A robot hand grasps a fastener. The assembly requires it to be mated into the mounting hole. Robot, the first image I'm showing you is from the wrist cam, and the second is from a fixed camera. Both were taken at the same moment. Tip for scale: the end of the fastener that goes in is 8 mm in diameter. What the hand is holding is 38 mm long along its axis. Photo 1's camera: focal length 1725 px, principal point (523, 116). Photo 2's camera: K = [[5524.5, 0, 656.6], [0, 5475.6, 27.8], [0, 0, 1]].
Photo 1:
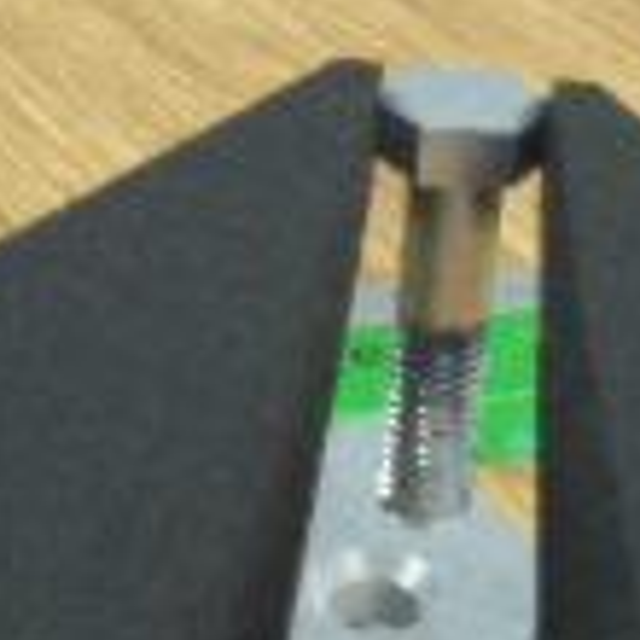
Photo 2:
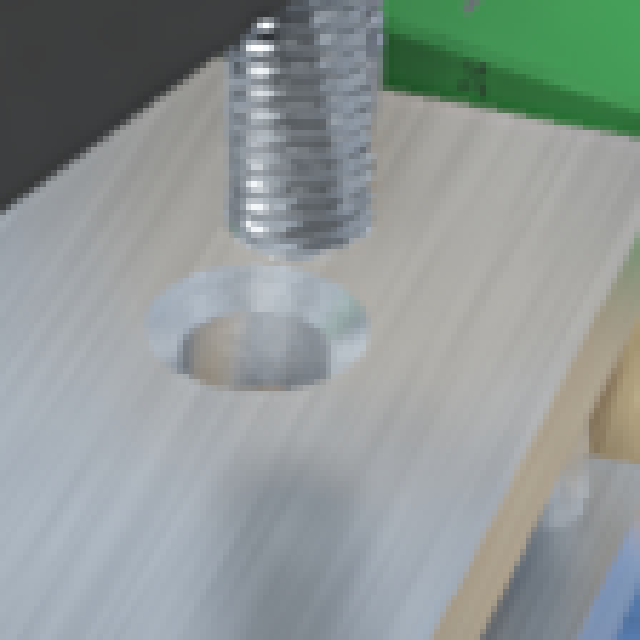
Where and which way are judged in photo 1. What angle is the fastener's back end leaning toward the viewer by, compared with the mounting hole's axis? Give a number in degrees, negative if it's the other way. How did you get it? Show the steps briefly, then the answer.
If it were straight, the fastener would be seen about 57° from end-on
It's seen about 57° from end-on
Its back end leans 57 - 57 = 0°
Final answer: 0

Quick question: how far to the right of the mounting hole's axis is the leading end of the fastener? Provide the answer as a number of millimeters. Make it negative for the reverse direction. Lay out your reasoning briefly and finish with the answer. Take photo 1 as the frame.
Tip at (423, 506), mounting hole at (374, 588)
Gap along the axis ≈ 8.9 mm
Pushed straight in, it lands at (415, 593)
Its miss has a component of 41.3 px to the right
Scale that way ≈ 11.56 px/mm
Offset = 41.3 / 11.56 = 3.6 mm
Final answer: +3.6
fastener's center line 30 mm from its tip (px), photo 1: (455, 181)
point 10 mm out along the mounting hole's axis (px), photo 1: (383, 489)
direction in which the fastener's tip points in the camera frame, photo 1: [-0.10, 0.93, 0.35]
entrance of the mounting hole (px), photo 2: (257, 327)
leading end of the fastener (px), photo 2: (298, 220)
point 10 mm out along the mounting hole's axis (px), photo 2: (261, 170)
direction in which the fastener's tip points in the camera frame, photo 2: [-0.06, 0.85, 0.52]
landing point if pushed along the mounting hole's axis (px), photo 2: (294, 360)
